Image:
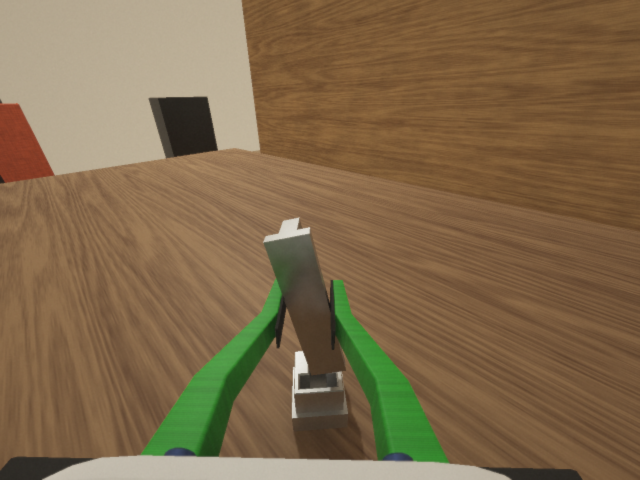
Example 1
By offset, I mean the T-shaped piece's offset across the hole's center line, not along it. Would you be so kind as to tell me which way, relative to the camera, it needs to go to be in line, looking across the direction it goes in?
Away from the camera
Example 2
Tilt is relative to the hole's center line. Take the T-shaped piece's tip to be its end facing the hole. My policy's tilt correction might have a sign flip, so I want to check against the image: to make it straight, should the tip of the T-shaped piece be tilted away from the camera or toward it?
The tip should be tilted away from the camera.
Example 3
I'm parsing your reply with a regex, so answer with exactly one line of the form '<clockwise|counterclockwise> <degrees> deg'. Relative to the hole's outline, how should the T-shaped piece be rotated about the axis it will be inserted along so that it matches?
counterclockwise 4 deg
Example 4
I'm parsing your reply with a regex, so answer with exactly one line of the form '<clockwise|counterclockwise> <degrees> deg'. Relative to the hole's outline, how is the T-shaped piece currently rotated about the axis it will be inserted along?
clockwise 4 deg
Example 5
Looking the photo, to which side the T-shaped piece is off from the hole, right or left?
Right
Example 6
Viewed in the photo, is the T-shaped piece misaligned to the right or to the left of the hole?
Right
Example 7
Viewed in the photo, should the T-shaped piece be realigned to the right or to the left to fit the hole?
Left
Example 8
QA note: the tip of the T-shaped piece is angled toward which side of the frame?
Right
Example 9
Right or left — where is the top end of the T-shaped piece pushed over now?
It is pushed over to the left.
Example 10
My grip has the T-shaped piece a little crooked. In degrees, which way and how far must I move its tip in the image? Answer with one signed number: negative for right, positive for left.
11°
